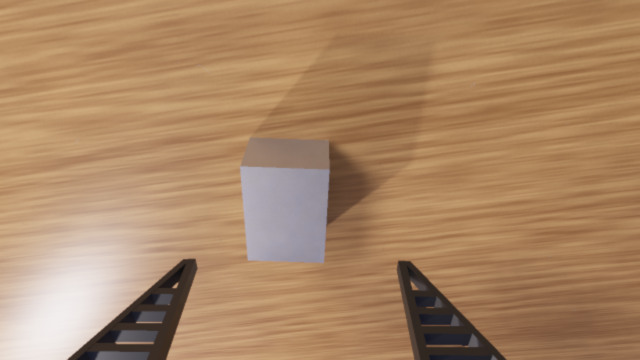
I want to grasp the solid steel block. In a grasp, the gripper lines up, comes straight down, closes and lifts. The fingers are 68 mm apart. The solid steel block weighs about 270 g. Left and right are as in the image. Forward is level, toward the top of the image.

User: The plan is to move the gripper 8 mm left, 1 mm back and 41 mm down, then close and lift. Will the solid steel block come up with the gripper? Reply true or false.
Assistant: true

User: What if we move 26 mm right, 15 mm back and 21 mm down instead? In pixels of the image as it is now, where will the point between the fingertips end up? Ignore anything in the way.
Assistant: (365, 253)

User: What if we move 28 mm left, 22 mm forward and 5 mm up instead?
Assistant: (199, 222)

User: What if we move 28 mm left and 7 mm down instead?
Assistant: (218, 250)

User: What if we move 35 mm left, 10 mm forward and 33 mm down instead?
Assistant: (212, 185)
